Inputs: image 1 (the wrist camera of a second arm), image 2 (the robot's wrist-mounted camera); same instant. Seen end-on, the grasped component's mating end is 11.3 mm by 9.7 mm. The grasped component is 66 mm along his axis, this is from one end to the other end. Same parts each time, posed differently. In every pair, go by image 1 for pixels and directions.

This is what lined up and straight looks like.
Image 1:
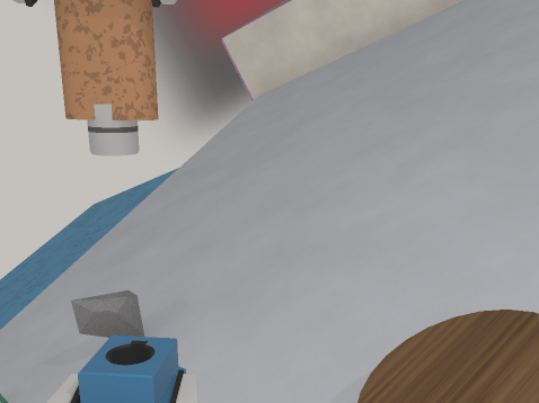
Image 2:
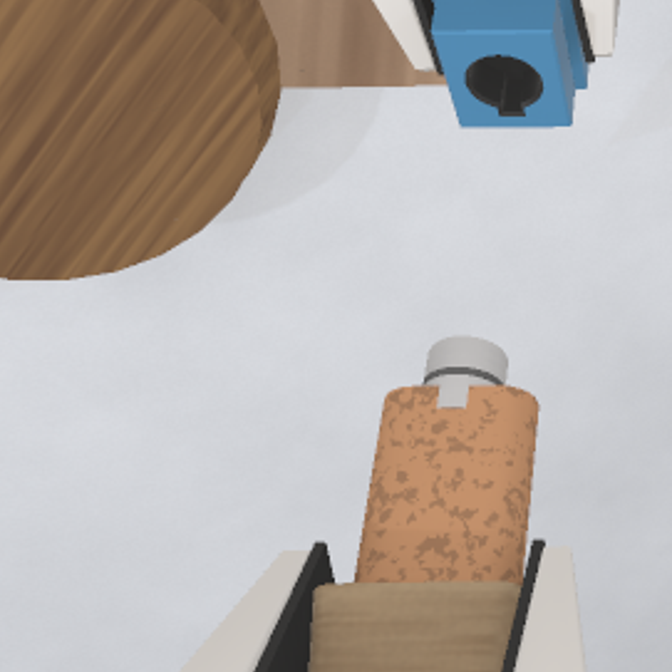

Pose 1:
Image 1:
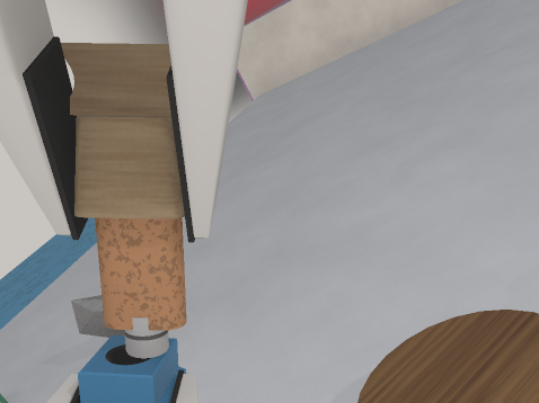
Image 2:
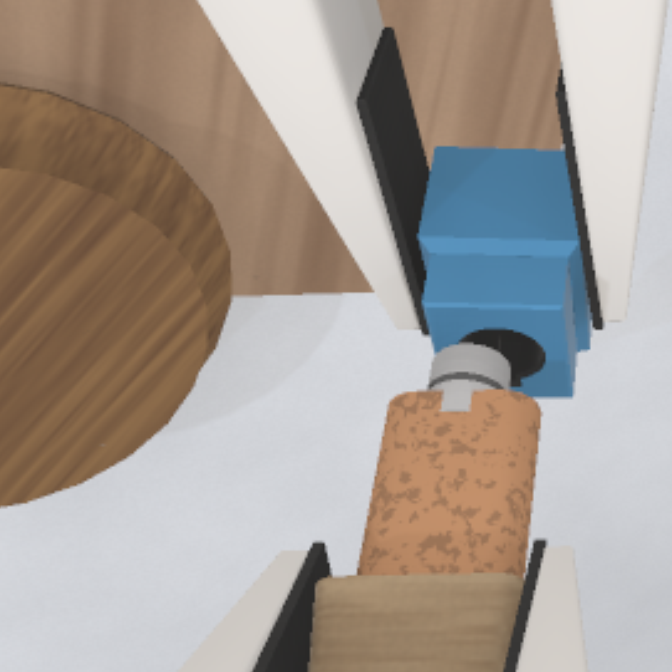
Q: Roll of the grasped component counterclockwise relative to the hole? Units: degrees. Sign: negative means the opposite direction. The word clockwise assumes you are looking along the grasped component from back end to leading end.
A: 4
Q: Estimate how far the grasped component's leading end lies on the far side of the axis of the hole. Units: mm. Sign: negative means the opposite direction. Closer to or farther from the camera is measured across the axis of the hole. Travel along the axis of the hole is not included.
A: 0
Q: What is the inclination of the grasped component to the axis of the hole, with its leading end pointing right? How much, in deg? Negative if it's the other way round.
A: 0
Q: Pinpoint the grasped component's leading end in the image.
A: (147, 349)
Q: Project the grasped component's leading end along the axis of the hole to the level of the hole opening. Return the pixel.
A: (147, 351)

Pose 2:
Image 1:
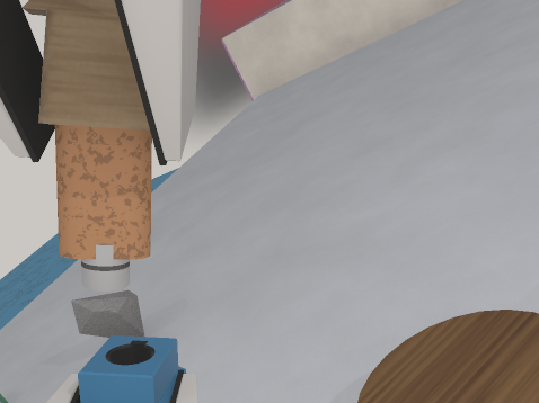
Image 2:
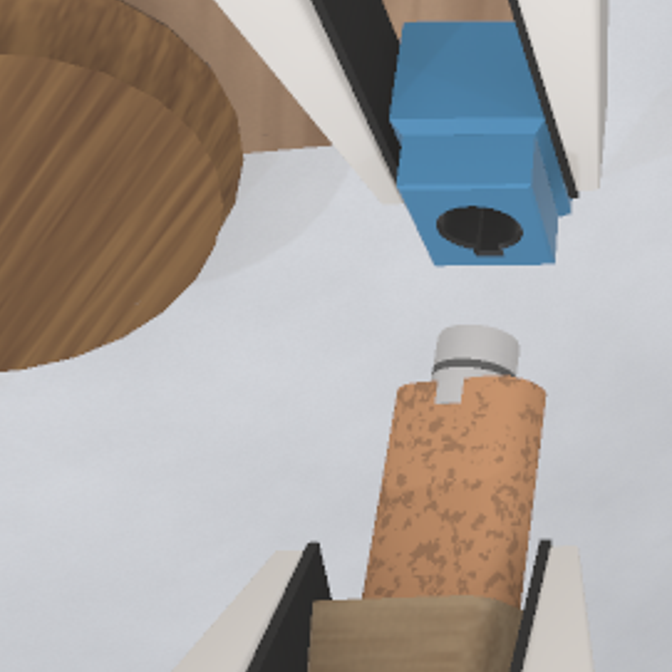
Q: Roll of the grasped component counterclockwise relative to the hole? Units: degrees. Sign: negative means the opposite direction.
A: 19
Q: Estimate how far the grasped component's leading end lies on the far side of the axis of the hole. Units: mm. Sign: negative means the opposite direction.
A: -3
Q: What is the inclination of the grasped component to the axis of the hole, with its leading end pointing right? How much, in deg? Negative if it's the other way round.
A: -4
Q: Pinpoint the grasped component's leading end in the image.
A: (105, 284)
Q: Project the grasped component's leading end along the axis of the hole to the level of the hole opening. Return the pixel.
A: (112, 362)

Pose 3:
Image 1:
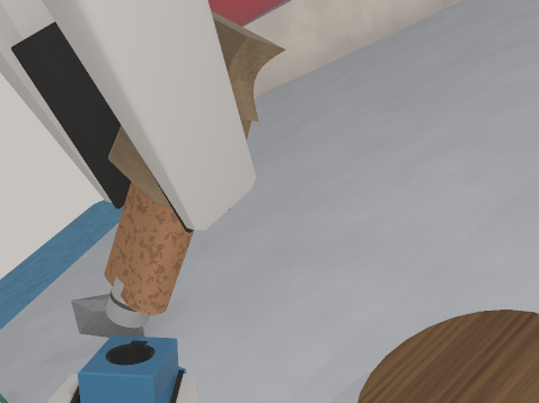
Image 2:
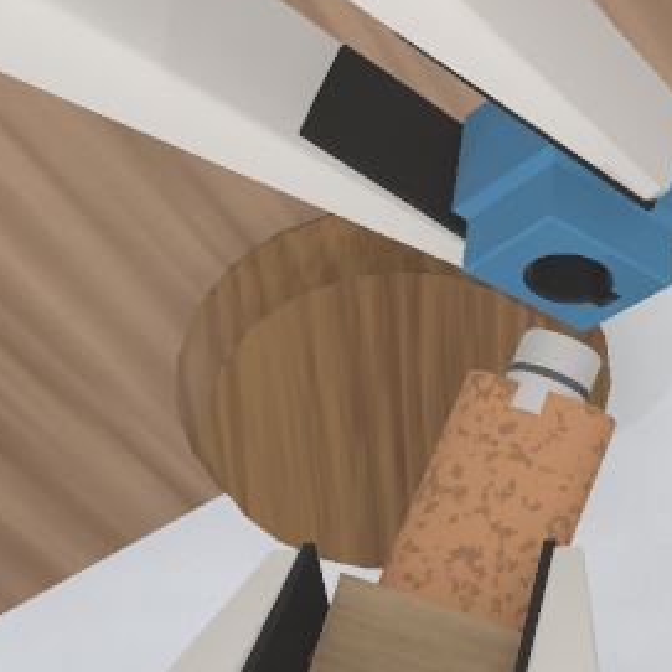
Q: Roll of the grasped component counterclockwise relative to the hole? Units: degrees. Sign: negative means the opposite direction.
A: -42
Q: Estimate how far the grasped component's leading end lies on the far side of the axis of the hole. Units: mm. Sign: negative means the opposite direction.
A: 0
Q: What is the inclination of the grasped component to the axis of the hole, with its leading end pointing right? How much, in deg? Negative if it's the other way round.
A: -18
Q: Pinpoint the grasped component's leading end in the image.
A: (127, 315)
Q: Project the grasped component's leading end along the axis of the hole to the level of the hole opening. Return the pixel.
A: (130, 353)

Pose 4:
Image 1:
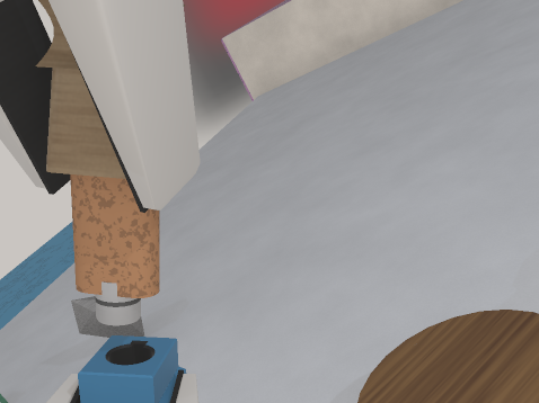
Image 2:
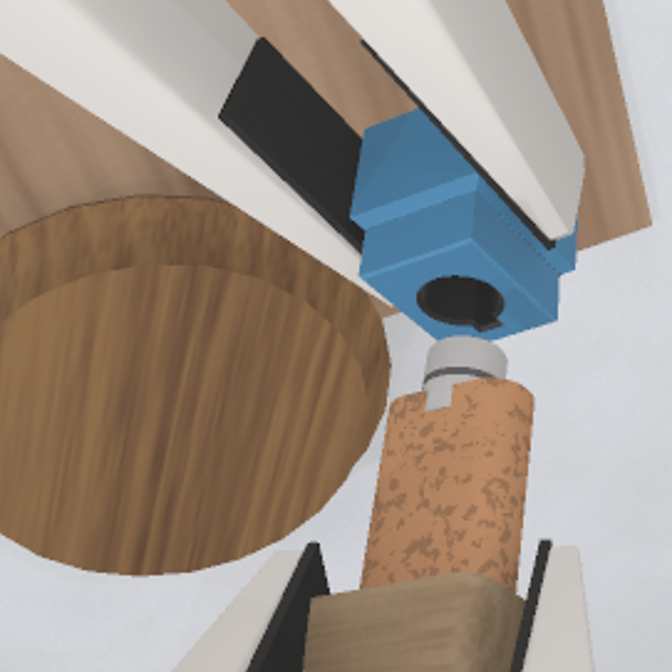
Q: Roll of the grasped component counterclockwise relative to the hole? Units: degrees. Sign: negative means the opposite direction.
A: -2
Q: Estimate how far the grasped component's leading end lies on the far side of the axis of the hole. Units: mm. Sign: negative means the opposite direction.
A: 1
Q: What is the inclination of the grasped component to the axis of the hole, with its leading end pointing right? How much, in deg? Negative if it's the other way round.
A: -3
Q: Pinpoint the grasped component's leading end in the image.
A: (118, 317)
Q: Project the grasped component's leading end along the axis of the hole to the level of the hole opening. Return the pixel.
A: (121, 353)

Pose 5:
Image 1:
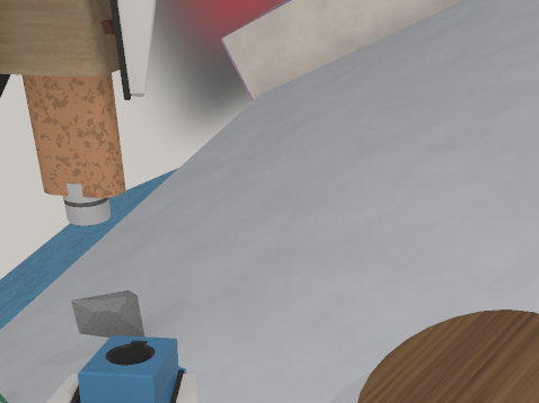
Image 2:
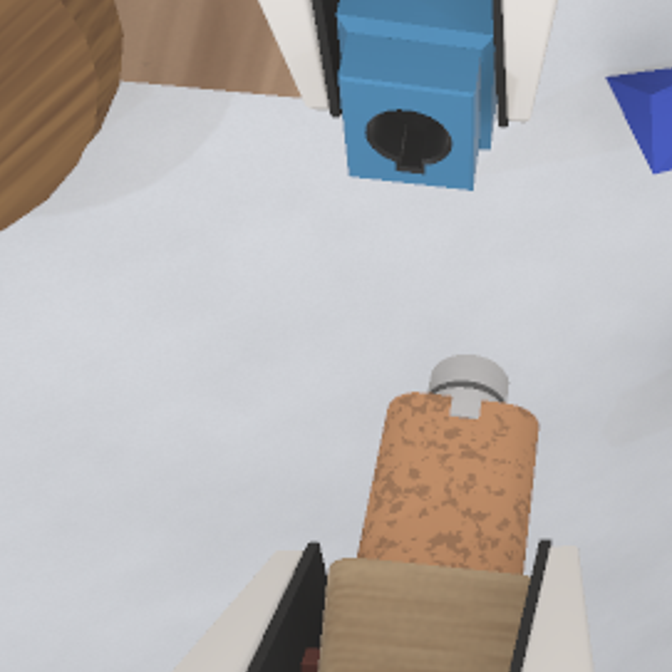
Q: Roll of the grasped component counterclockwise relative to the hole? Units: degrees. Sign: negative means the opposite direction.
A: -3
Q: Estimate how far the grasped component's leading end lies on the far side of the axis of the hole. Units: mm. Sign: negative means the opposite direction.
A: 14
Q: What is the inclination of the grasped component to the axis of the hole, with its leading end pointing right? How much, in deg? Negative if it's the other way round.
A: 3
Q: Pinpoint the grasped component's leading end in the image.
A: (89, 217)
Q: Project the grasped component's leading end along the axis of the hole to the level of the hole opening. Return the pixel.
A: (100, 333)
